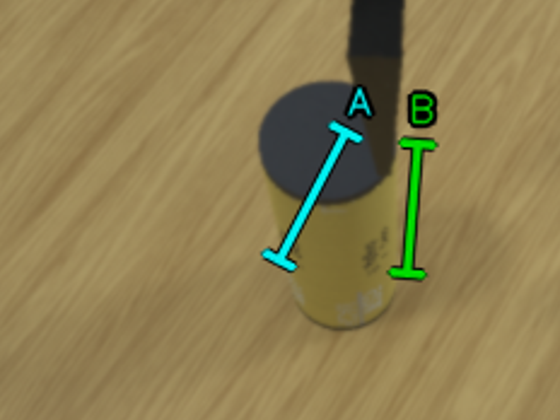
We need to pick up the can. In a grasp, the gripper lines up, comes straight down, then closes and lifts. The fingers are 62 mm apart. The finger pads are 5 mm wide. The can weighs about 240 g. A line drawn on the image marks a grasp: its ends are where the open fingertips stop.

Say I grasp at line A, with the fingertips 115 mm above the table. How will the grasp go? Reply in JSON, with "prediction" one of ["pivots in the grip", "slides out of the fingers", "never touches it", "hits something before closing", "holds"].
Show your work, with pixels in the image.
Open fingertips: [279, 260] and [345, 132]
Way in: a finger hits the can at [339, 101].
Answer: {"prediction": "hits something before closing"}
